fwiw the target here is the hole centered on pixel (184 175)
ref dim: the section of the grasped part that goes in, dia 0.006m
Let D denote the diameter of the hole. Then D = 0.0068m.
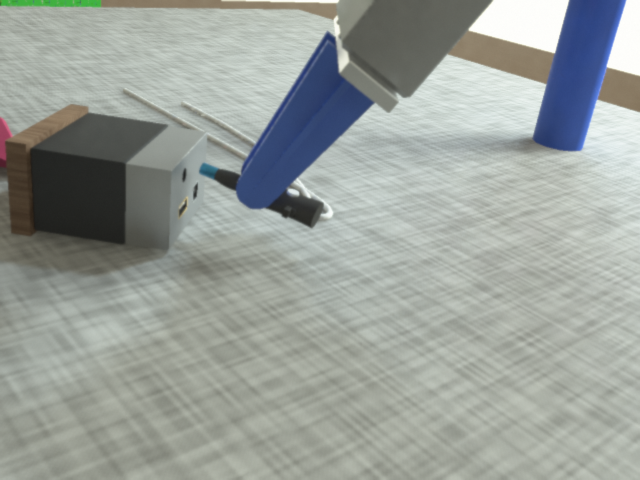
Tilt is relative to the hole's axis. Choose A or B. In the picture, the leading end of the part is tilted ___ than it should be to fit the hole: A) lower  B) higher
B
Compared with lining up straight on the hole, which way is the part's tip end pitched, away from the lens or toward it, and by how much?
Away from the lens, 7°
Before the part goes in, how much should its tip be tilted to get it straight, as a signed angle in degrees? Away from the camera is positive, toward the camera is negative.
-7°
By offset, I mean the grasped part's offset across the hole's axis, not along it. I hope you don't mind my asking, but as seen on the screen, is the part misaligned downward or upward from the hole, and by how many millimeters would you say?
Upward, 4.4 mm
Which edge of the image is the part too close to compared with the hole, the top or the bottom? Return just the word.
top
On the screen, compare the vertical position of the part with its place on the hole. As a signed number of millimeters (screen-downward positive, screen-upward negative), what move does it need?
+4.4 mm
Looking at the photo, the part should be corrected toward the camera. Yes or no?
Yes
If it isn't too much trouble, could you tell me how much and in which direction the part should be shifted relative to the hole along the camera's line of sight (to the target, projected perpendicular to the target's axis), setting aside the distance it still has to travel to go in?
10.8 mm toward the camera
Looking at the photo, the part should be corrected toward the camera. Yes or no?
Yes
